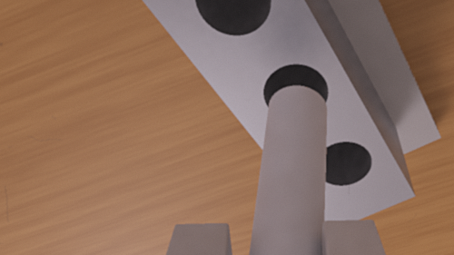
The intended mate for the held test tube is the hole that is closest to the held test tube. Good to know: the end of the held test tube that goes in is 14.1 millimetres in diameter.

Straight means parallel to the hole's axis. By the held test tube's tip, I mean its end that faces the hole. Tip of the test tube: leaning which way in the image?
Right

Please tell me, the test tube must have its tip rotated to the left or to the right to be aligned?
To the left.

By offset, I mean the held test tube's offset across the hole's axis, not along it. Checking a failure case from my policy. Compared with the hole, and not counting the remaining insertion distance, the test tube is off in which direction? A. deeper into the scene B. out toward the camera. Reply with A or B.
B

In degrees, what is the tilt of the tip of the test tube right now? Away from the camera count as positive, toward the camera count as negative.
-4°
